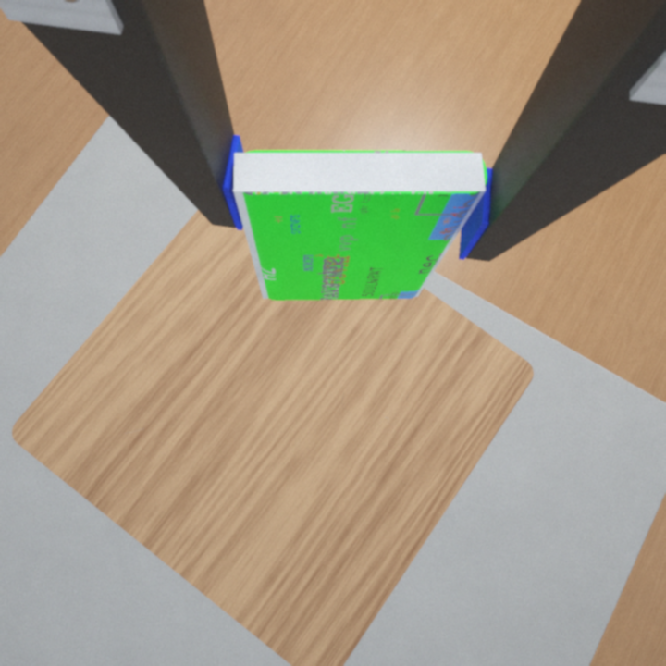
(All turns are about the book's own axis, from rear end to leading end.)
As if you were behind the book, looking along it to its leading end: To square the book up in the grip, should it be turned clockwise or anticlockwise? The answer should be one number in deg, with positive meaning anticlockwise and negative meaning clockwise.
-9
